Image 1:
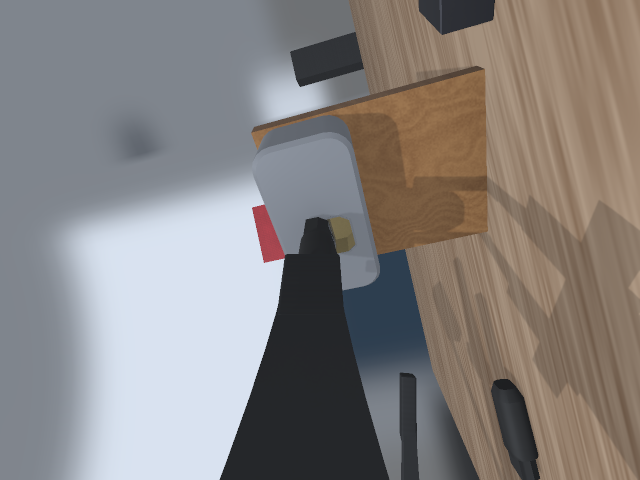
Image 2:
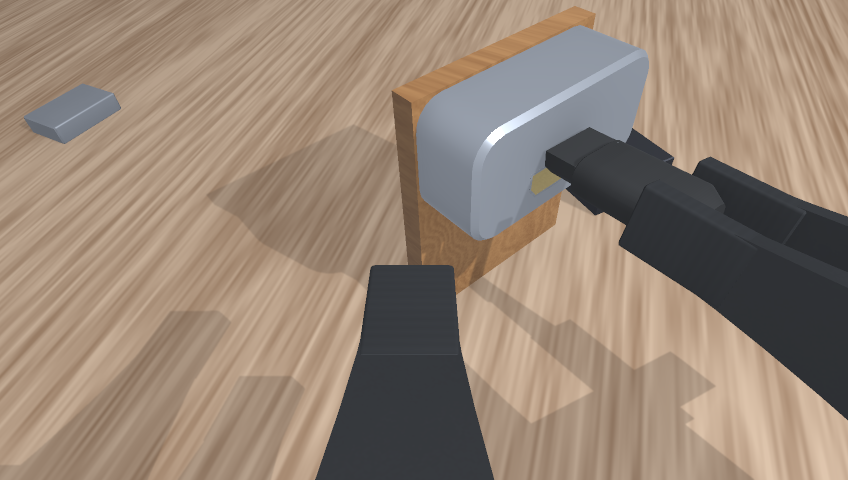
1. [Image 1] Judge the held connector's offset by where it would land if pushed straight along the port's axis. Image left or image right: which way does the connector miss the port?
Image left

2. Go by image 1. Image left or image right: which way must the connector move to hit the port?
Image right

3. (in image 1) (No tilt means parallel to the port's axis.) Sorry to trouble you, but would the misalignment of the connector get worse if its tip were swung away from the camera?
No

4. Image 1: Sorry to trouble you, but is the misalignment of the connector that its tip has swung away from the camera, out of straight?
No

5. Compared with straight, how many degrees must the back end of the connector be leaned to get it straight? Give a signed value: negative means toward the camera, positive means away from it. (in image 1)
-4°

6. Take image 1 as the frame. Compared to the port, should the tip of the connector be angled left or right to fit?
Left.

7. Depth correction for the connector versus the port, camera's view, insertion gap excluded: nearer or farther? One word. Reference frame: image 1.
farther
